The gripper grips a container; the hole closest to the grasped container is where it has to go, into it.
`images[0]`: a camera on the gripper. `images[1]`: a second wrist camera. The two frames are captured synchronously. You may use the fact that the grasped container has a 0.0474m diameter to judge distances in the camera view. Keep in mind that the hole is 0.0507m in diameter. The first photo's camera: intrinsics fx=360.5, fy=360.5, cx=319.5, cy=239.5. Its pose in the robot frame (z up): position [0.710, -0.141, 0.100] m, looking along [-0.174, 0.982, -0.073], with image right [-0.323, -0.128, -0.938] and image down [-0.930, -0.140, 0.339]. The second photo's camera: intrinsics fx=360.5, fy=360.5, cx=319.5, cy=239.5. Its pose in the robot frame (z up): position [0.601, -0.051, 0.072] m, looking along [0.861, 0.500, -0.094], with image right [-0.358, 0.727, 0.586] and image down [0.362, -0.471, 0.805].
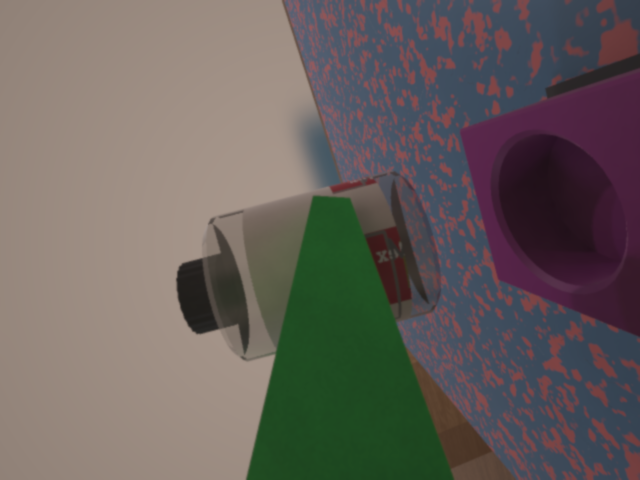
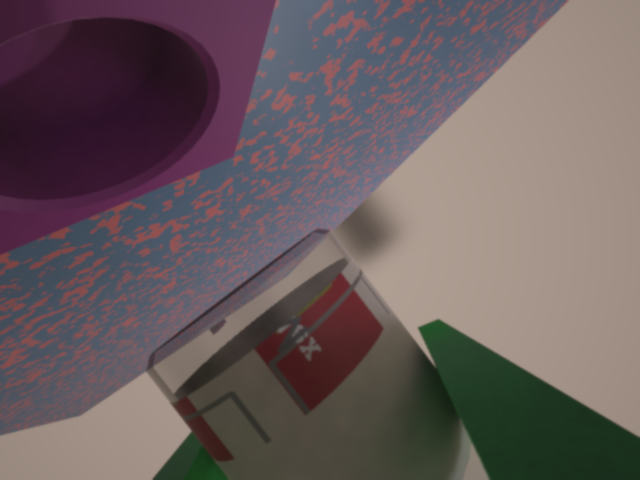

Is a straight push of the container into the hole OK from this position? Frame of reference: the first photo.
No. Tilt the container's tail end 5.6 degrees toward the bottom of the picture and 2.6 degrees nearer to the camera, pivoting on its leading end. Shift the container 6.8 mm toward the bottom of the picture and 4.2 mm nearer to the camera. Then guide it straight in.
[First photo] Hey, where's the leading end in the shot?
[412, 240]
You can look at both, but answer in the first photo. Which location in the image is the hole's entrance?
[544, 213]
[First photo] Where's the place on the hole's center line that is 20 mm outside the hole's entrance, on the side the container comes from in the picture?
[488, 234]
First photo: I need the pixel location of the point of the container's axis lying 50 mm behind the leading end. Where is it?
[264, 279]
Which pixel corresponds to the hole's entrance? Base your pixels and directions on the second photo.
[106, 133]
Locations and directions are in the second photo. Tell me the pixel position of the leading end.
[239, 287]
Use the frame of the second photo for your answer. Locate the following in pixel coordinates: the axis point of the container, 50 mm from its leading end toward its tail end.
[376, 466]
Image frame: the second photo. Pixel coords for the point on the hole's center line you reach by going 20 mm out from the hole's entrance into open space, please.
[158, 208]
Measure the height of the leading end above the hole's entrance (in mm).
42.2 mm
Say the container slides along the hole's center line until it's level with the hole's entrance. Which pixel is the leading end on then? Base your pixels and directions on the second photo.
[137, 139]
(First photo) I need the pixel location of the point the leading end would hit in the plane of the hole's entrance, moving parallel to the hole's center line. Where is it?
[527, 197]
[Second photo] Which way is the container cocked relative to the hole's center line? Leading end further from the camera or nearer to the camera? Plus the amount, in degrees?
nearer, 5.5 degrees
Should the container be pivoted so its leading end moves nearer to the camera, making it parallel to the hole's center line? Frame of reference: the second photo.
no
